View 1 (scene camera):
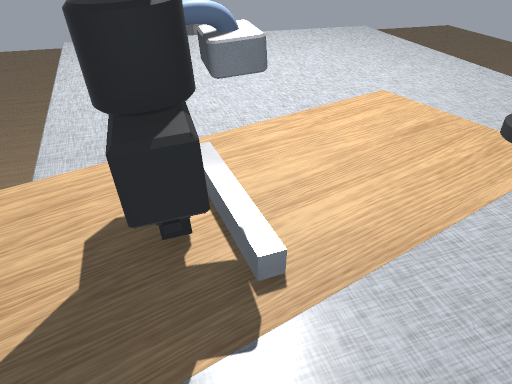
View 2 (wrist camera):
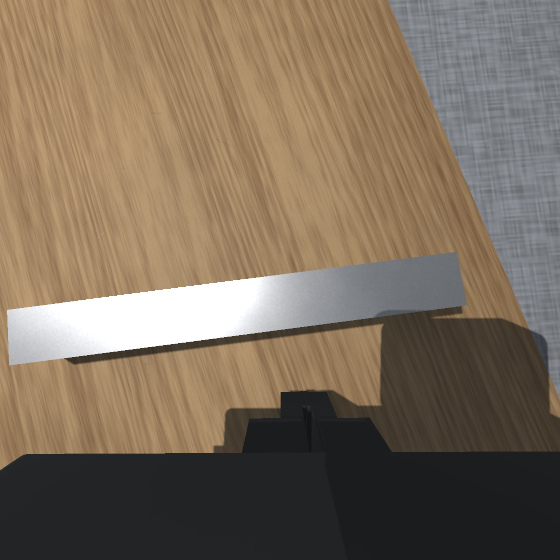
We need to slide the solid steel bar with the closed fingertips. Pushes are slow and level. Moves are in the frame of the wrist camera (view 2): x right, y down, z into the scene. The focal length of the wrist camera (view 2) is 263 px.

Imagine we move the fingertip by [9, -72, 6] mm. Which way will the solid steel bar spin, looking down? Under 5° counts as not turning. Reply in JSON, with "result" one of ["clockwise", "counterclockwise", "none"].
{"result": "counterclockwise"}

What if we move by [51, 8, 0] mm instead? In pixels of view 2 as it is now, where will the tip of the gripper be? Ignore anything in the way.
[418, 434]

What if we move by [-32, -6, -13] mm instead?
[225, 420]

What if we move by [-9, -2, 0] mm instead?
[284, 412]
